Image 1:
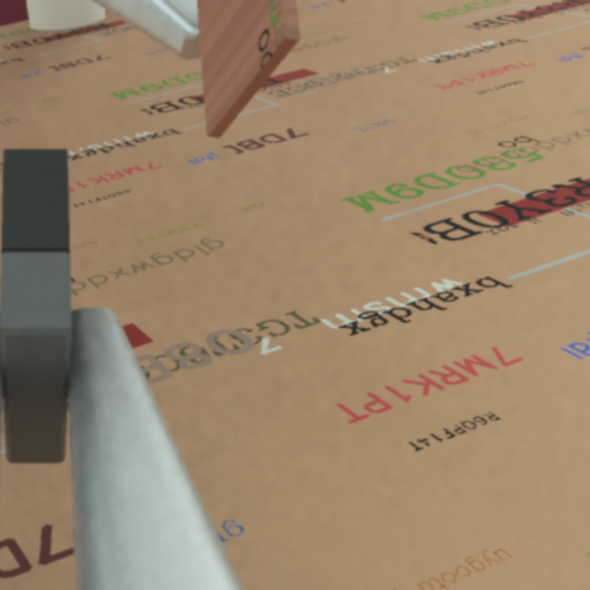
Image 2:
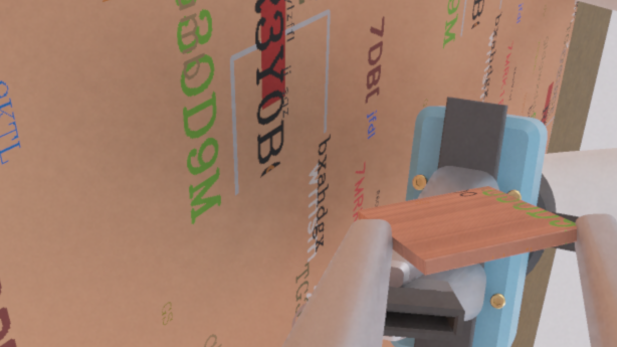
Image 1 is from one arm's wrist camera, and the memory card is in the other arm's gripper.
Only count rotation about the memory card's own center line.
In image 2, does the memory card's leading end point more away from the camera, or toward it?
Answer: Away

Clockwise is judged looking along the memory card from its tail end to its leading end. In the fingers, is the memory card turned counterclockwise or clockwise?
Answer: Counterclockwise
